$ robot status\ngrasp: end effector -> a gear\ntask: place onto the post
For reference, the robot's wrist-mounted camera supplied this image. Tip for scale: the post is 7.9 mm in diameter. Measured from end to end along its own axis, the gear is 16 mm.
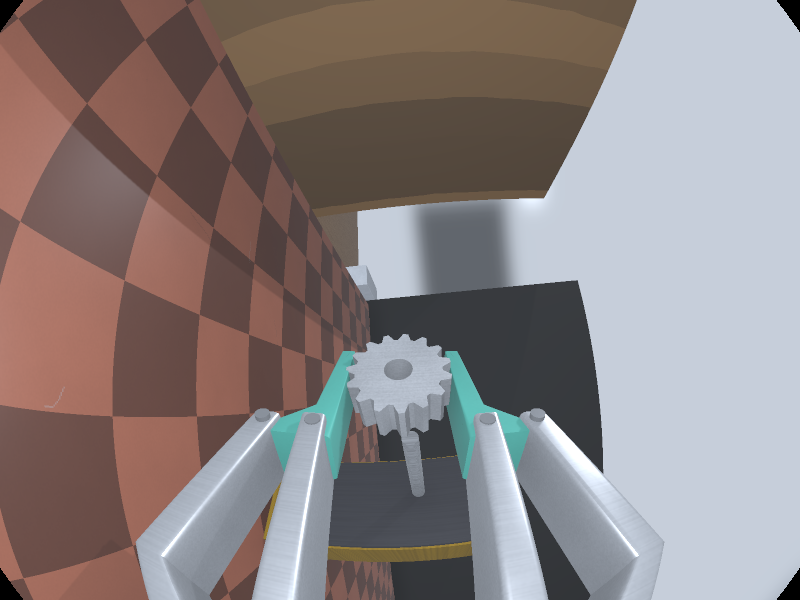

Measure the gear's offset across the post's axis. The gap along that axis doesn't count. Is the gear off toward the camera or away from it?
away

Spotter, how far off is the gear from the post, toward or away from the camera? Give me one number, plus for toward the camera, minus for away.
-2.0 mm

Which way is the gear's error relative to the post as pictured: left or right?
Left

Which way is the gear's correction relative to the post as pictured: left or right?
Right

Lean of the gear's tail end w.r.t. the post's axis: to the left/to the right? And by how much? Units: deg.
right, 2°

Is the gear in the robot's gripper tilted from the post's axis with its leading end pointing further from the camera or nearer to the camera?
further

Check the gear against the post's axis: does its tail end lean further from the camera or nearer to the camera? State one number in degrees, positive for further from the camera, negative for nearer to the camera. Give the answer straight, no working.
-4
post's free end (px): (410, 437)
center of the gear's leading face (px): (401, 395)
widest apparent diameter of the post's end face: 17 px
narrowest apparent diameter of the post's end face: 14 px
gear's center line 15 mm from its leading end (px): (398, 370)
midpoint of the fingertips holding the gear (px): (400, 371)
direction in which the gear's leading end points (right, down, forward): [0.07, 0.82, 0.56]
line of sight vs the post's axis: 33°
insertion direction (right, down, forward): [0.11, 0.85, 0.51]
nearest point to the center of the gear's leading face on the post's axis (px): (404, 399)
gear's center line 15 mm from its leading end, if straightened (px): (396, 368)
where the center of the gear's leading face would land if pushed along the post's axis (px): (407, 434)
